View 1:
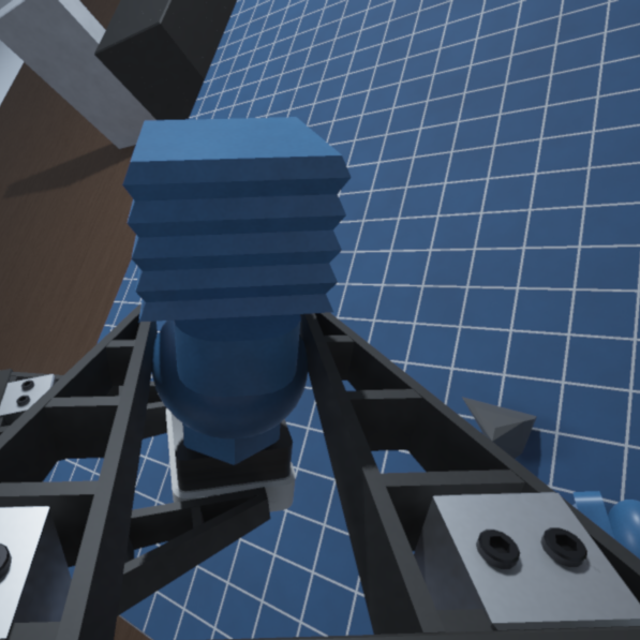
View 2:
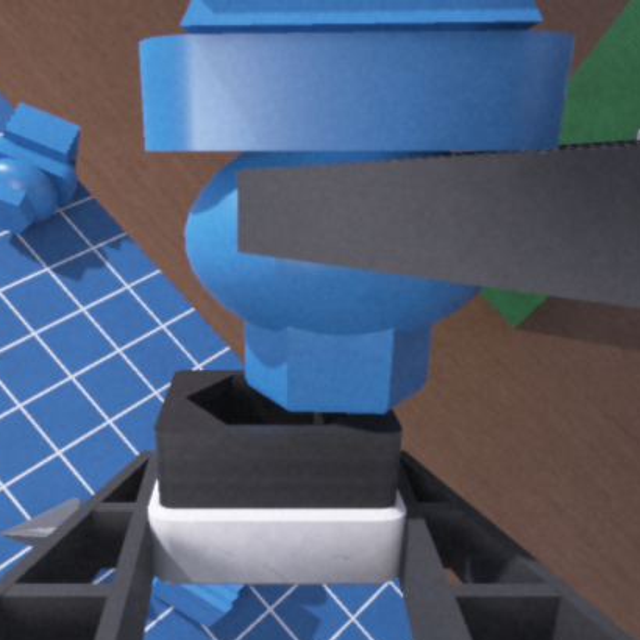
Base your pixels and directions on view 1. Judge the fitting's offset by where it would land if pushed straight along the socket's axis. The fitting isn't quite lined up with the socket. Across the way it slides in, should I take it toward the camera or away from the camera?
away
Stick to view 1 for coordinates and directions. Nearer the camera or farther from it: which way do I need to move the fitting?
Farther from it.
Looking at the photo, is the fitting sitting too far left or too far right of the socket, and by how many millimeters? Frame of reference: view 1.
Too far right, 1.0 mm
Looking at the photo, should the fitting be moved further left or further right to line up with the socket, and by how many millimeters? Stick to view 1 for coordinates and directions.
Further left, 1.0 mm
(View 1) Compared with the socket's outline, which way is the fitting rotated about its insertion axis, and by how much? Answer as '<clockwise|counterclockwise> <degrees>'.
clockwise 4
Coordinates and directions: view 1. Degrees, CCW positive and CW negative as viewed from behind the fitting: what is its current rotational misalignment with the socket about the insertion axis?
-4°
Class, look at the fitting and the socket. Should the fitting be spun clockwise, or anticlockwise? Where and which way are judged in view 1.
anticlockwise
